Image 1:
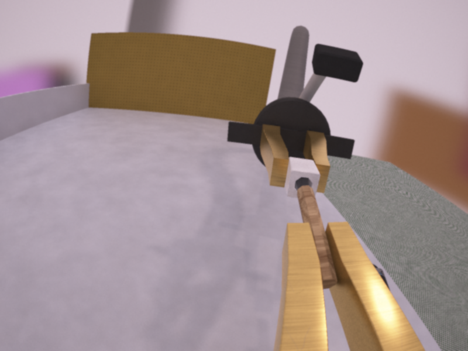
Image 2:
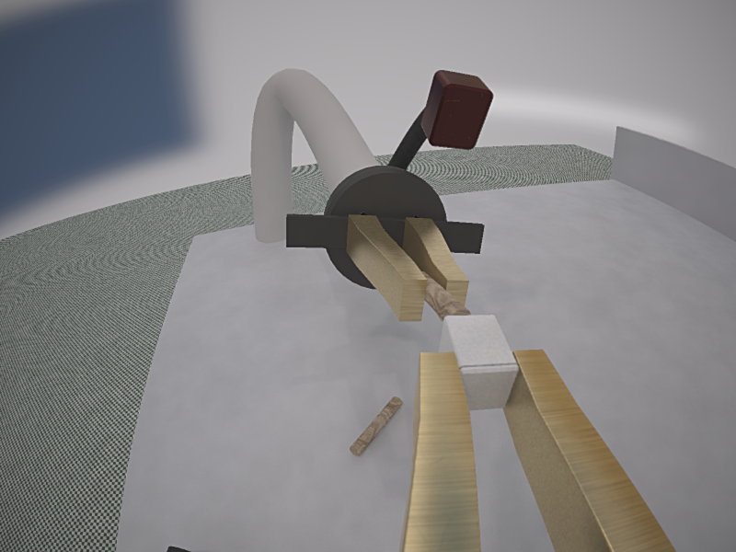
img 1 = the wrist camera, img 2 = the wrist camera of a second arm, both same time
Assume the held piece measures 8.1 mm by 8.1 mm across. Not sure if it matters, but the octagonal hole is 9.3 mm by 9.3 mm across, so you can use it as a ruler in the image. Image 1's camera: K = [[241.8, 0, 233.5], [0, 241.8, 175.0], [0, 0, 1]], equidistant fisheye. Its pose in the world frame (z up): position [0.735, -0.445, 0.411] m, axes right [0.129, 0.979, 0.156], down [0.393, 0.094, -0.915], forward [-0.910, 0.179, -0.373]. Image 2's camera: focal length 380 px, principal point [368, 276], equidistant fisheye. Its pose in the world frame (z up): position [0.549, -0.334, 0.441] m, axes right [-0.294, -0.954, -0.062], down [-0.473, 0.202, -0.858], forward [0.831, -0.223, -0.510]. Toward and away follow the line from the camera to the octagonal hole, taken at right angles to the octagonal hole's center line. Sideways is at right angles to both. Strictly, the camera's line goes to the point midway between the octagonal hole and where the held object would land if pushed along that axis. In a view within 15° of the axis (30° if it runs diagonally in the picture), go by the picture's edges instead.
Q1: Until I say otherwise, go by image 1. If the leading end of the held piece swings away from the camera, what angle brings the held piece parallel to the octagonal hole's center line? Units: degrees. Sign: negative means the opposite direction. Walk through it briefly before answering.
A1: If it were straight, the held piece would be seen about 26° from end-on
It's seen about 43° from end-on
Its back end leans 43 - 26 = 17° away from the camera, so its leading end points towards the camera
=> +17
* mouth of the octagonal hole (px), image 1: [303, 185]
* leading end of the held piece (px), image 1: [304, 191]
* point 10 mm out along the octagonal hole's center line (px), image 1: [305, 193]
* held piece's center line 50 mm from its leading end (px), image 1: [324, 278]
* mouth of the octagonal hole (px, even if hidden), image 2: [466, 335]
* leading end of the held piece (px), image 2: [461, 321]
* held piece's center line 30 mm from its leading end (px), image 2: [433, 294]
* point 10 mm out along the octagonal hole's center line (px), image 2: [459, 316]
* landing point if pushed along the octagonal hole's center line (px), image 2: [466, 335]
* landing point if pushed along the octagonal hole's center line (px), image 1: [303, 185]

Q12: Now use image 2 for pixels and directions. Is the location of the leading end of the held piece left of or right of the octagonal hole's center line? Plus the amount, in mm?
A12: right, 0.2 mm

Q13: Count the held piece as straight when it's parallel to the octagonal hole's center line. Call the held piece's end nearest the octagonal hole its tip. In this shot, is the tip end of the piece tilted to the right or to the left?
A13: It's tilted to the right.

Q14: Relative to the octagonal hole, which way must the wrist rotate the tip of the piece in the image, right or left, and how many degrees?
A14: Left, 13 degrees
